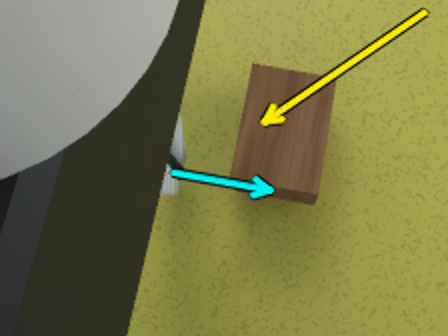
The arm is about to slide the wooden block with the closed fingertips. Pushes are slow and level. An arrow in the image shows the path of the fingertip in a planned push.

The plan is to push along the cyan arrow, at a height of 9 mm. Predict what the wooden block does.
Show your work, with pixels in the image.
The push goes from (173, 172) to (270, 190).
In the image, it goes mostly right.
The center of mass is at (284, 136).
The push's line passes below the center of mass.
Pushing right, below the center of mass, turns it counterclockwise.
Answer: It slides, and turns counterclockwise by about 30° (seen from above).
